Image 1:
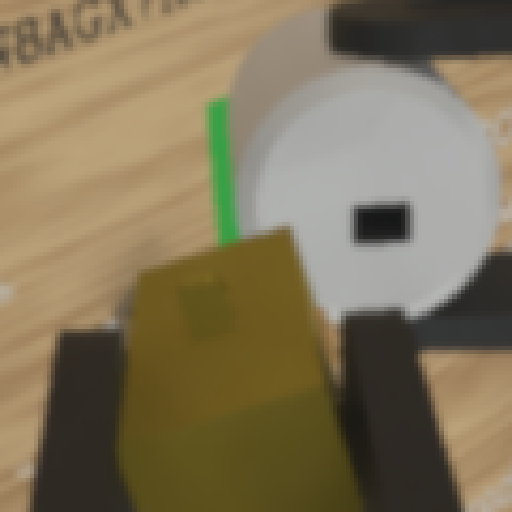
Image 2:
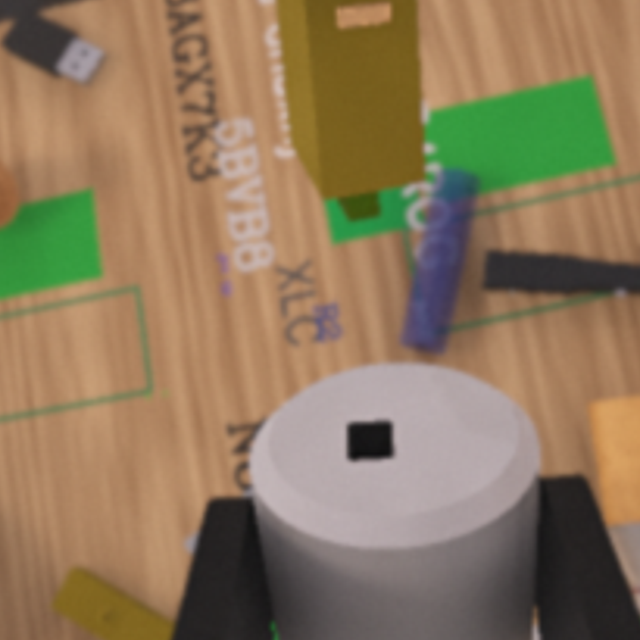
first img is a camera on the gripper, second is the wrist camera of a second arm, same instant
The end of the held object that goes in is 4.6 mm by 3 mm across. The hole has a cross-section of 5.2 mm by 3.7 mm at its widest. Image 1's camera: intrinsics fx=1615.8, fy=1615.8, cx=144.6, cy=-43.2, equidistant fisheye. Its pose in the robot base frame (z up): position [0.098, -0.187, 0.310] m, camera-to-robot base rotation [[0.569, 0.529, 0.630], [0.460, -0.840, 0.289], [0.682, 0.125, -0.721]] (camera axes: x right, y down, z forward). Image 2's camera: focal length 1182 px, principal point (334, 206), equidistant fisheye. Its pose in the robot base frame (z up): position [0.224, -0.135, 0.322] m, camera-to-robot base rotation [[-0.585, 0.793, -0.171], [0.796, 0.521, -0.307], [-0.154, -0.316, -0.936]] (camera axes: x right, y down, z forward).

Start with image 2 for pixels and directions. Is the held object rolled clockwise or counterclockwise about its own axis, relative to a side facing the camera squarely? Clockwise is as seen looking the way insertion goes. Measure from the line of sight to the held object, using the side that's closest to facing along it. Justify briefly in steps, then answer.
Across its tip, its midline runs from (342, 212) to (374, 206)
Square to the camera, that would run from (342, 210) to (374, 208)
So it's rolled about 13° counterclockwise
Answer: Counterclockwise
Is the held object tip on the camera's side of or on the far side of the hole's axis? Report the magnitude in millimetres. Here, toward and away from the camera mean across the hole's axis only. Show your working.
Image 2: tip at (358, 209), hole at (370, 440)
Image 1: tip at (229, 280), hole at (381, 223)
Let g be the gap along the axis, d the offset away from image 2's camera, and s the offset to the right in image 2
s ≈ 0.5 mm
In image 2 it looks 21.3 mm out along the axis: 0.79 g + 0.61 d = 21.3
In image 1 it looks -14.1 mm across the axis (right is positive): -0.95 d + 0.31 s = -14.1
Solving: g = 15.4 mm, d = 15.0 mm
Answer: 15.0 mm to the far side
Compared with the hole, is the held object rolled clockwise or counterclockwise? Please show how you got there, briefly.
Across its tip, its midline runs from (342, 212) to (374, 206)
Matched to the hole, that would run from (342, 210) to (374, 208)
So it's rolled about 14° counterclockwise
Answer: Counterclockwise
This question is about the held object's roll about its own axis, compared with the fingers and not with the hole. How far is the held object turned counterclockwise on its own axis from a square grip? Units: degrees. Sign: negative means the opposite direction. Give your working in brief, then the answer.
Across its tip, its midline runs from (342, 212) to (374, 206)
Square in the fingers, that would run from (342, 210) to (374, 208)
So it's rolled about 14° counterclockwise
Answer: 14
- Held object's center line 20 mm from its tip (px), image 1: (234, 360)
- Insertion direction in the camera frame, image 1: [0.03, -0.11, 0.99]
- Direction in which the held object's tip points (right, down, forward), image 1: [0.03, -0.11, 0.99]
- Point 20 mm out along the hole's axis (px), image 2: (354, 242)
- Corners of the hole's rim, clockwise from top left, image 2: (349, 423), (389, 421), (392, 457), (349, 459)
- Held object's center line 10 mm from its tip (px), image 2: (351, 109)
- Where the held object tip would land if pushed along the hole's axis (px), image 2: (369, 348)
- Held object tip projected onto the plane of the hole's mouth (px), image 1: (226, 232)
